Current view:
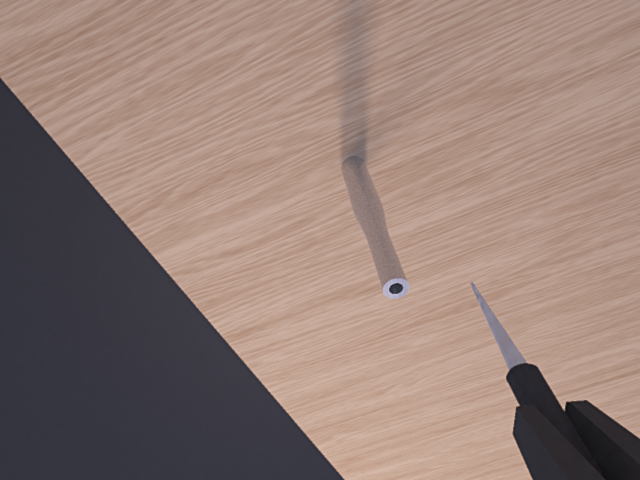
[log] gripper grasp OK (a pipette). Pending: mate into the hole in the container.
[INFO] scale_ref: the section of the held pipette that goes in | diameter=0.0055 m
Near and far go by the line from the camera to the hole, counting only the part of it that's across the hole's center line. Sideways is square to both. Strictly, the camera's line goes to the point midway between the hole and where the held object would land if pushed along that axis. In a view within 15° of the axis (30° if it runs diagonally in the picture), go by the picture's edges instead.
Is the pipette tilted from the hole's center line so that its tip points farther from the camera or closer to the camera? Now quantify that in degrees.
closer, 2°

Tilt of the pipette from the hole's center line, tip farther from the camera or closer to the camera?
closer

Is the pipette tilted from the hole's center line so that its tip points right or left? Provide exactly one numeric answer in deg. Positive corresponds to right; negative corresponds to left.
1

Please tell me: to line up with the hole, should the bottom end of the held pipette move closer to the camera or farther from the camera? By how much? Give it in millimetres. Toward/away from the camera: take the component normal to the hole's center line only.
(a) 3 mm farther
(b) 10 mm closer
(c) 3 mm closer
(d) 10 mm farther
d

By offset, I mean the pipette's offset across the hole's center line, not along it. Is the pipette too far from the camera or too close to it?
Too close to the camera, by 10 mm.
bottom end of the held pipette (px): [471, 283]
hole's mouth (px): [396, 288]
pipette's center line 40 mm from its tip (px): [527, 383]
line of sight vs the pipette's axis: 48°
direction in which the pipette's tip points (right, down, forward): [-0.07, -0.59, 0.80]

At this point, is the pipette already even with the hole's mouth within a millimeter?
no
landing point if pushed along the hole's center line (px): [449, 246]
